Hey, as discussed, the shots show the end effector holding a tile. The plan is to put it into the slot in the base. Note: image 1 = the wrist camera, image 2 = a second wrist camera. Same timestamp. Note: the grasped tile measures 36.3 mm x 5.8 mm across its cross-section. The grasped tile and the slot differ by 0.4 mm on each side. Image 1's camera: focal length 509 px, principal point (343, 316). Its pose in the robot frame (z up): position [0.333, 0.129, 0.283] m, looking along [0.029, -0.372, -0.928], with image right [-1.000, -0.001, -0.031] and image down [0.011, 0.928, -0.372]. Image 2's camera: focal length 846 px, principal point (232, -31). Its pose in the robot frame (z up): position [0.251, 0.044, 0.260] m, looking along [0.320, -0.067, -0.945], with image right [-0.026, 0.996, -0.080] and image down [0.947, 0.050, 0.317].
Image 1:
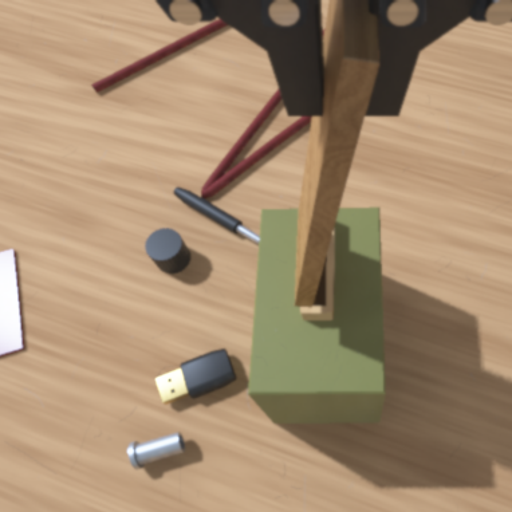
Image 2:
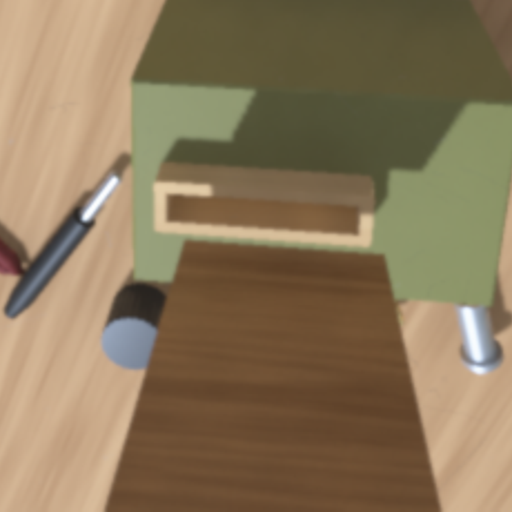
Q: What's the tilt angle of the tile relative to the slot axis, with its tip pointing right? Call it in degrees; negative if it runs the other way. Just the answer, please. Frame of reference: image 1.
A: -11
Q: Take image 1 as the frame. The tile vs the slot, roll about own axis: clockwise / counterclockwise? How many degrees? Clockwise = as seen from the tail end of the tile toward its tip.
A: 0°
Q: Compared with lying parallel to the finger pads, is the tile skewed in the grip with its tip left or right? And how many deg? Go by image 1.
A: 9° left
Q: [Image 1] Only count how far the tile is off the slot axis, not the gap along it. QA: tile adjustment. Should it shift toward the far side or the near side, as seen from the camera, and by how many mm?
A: Far side, 4 mm
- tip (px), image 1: (304, 258)
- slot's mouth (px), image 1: (317, 259)
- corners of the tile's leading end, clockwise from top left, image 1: (298, 212), (314, 213), (312, 307), (294, 306)
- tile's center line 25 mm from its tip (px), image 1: (312, 218)
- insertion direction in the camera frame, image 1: [0.03, 0.37, 0.93]
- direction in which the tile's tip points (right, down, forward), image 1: [-0.16, 0.37, 0.91]
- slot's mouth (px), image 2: (262, 214)
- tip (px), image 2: (283, 261)
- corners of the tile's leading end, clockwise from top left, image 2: (184, 238), (384, 253), (382, 283), (183, 268)
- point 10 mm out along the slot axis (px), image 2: (260, 247)
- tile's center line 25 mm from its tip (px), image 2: (280, 337)
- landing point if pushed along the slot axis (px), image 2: (284, 232)
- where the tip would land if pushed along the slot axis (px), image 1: (307, 269)
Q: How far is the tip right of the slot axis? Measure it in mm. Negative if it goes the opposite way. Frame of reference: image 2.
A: 4
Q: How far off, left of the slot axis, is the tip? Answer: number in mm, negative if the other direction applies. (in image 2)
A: -4
